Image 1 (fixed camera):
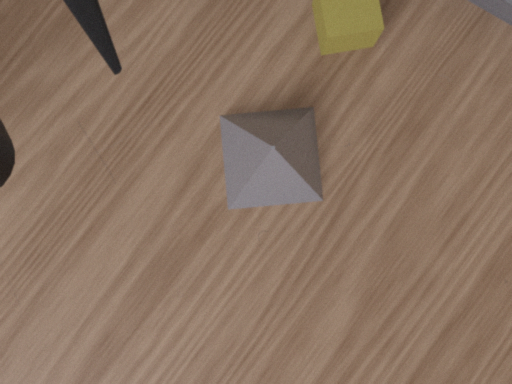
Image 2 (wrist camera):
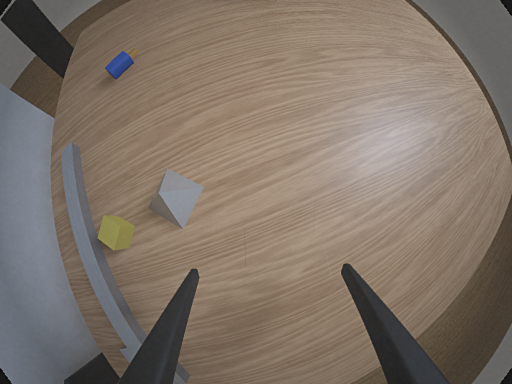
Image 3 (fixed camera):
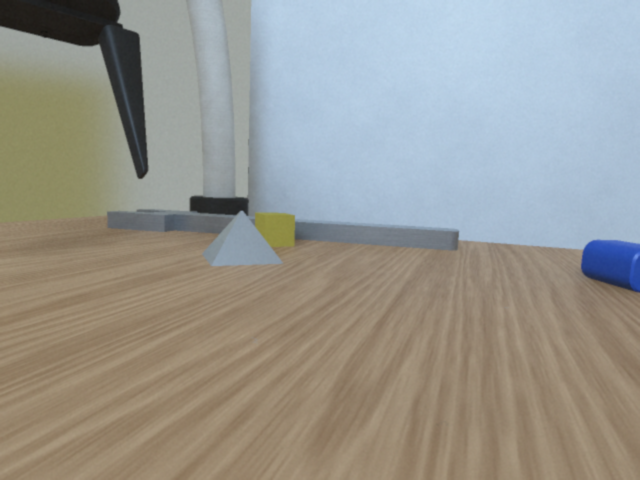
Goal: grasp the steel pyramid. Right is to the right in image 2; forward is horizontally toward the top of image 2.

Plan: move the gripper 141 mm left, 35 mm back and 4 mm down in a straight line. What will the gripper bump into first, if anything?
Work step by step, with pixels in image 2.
Path of the gripper's tip: [272, 274] to [93, 293]
Height above the table: 46 mm to 43 mm
Nothing is in the way.
Answer: Nothing
